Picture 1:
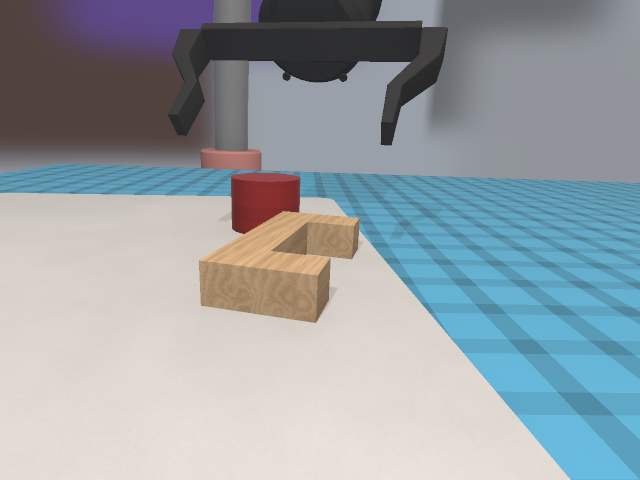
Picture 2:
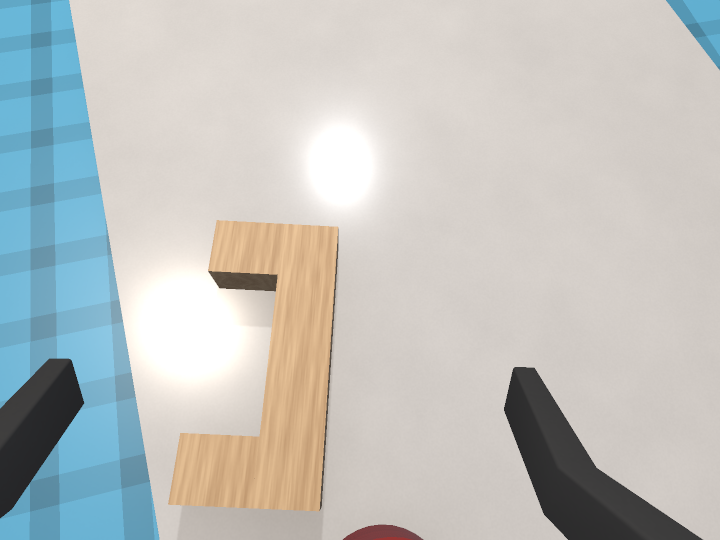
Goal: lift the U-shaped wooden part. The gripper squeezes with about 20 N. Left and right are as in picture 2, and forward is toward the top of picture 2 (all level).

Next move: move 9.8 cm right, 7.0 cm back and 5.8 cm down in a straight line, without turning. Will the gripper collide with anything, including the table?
Yes.
